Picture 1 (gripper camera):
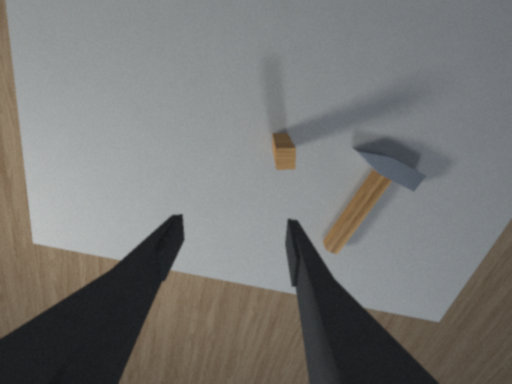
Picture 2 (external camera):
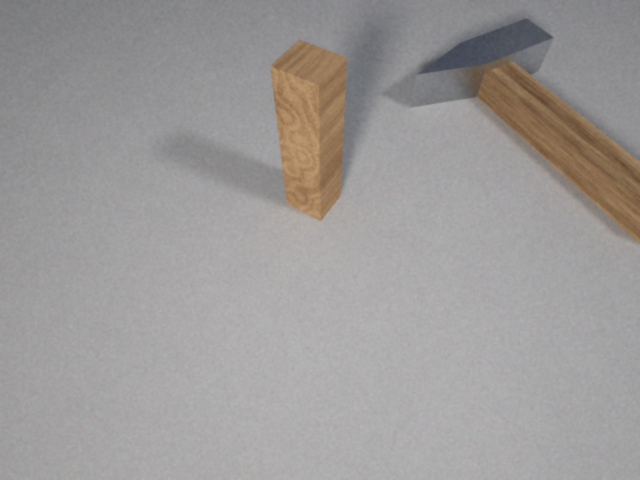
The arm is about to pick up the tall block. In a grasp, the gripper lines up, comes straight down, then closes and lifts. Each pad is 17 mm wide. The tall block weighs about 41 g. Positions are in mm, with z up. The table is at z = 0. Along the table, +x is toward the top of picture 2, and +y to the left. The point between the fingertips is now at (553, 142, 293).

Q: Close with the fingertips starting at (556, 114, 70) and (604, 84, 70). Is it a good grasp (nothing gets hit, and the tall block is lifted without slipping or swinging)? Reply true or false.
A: true
